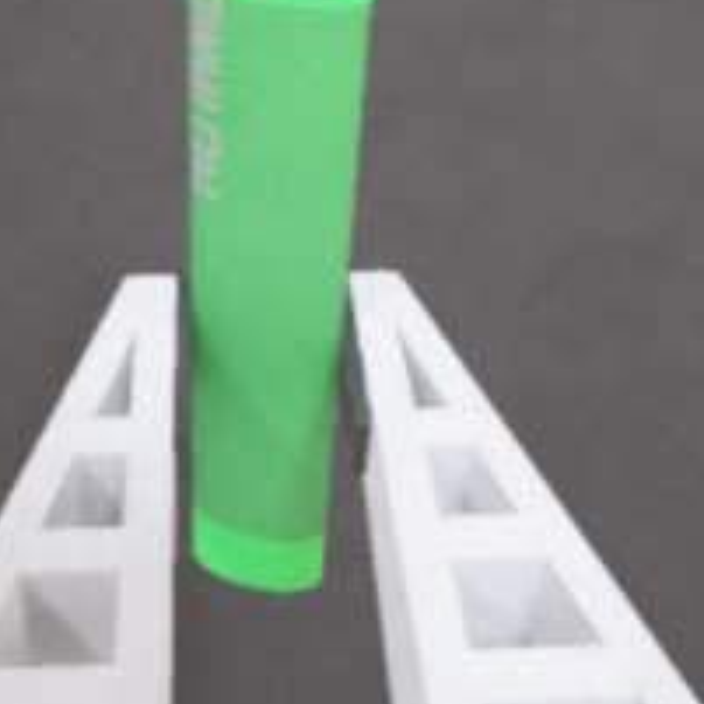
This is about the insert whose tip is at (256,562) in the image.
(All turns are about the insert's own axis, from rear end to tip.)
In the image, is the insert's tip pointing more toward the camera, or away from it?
away
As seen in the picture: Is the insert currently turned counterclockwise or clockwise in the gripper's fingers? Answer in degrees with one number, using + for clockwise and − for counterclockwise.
16
